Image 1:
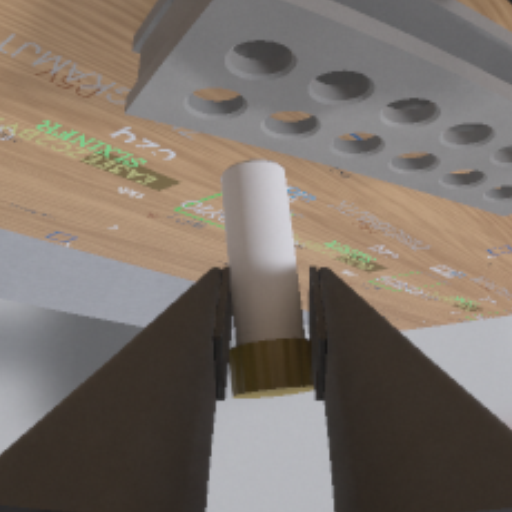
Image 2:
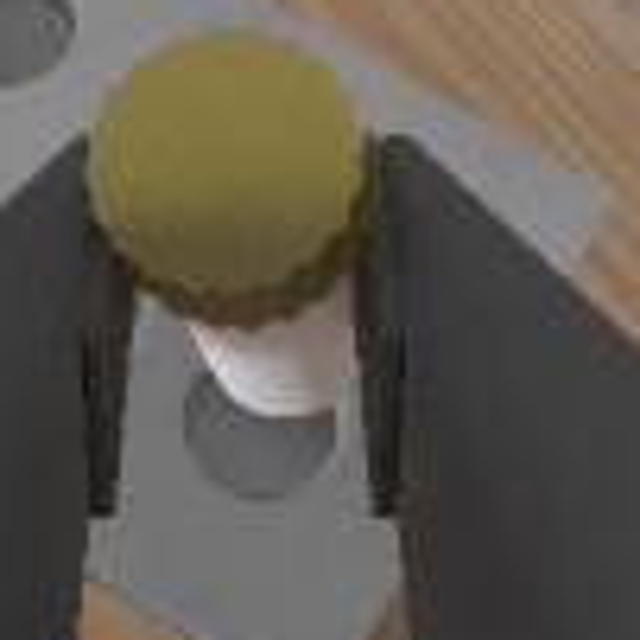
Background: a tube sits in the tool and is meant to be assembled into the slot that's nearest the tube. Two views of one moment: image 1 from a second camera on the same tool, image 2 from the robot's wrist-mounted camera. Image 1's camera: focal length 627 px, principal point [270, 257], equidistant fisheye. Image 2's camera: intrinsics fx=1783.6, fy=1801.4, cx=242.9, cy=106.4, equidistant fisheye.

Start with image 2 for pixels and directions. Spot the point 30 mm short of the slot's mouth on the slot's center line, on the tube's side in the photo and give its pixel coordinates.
[268, 354]

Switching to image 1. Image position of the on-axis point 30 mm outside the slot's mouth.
[259, 161]

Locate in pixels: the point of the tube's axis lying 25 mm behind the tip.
[262, 268]

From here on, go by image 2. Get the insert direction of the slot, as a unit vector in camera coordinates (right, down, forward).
[0.00, 0.38, 0.93]

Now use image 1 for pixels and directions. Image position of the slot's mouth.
[260, 61]

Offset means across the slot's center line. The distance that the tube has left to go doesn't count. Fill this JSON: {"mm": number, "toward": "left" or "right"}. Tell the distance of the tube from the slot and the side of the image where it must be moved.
{"mm": 2, "toward": "right"}

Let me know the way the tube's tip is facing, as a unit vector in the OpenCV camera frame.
[-0.11, -0.95, 0.30]

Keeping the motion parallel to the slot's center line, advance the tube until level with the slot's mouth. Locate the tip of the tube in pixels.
[253, 63]

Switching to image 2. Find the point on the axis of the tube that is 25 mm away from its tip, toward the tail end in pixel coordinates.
[263, 270]

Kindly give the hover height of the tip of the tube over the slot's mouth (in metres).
0.032

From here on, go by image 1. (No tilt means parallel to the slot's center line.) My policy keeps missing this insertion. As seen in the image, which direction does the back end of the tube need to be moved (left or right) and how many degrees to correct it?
Left, 6 degrees

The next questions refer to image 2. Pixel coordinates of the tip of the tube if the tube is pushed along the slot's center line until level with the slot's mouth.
[281, 411]

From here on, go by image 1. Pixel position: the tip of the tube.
[252, 172]

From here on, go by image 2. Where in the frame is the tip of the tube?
[288, 339]

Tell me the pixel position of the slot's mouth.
[265, 418]

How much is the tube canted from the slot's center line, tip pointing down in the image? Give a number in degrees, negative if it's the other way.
-1
